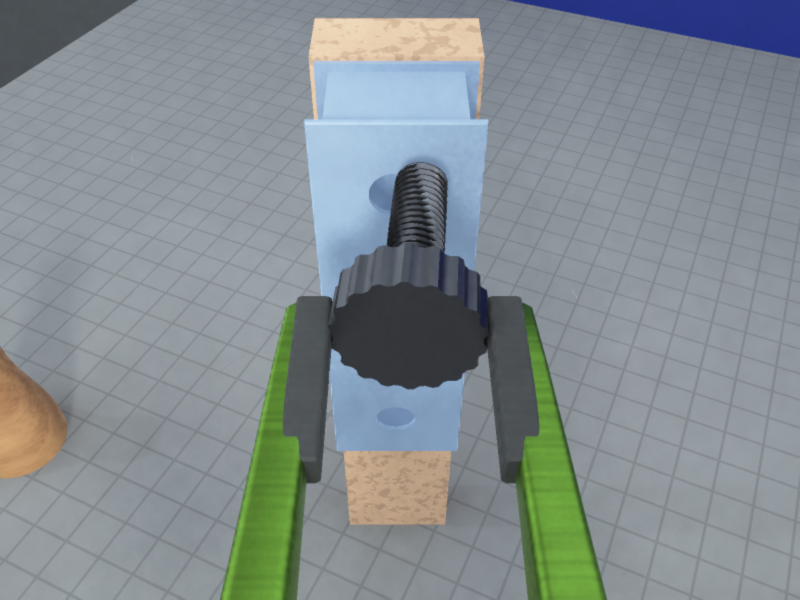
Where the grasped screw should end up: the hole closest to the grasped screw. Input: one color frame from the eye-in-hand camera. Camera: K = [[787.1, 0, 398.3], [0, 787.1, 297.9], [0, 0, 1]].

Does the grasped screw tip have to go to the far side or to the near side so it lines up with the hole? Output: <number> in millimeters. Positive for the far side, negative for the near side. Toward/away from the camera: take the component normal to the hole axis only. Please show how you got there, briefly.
Tip at (421,182), hole at (394,195)
Gap along the axis ≈ 7.1 mm
Pushed straight in, it lands at (420,163)
Its miss has a component of 30.9 px to the near side
Scale that way ≈ 3.51 px/mm
Offset = 30.9 / 3.51 = 8.8 mm
Answer: 8.8
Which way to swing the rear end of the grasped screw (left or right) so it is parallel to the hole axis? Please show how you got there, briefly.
Tip at (421,182)
30 mm back along its center line: (413,276)
If it were straight, that would be at (424,277)
The difference has a component of 11.3 px left
At about 5.17 px/mm, that's 11.3 / 5.17 = 2.2 mm
Its rear end leans asin(2.2 / 30) = 4° that way, so its tip points right
Answer: right
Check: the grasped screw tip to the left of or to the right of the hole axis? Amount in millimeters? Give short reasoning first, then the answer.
Tip at (421,182), hole at (394,195)
Gap along the axis ≈ 7.1 mm
Pushed straight in, it lands at (420,163)
Its miss has a component of 26.5 px right
Scale that way ≈ 4.34 px/mm
Offset = 26.5 / 4.34 = 6.1 mm
Answer: 6.1 mm right
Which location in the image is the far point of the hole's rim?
(395,215)
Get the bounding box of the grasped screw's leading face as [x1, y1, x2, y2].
[395, 161, 447, 203]
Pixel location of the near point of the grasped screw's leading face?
(421,161)
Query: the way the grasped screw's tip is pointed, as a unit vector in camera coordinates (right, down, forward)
[0.07, -0.71, 0.70]
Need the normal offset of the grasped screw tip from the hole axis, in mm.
10.7
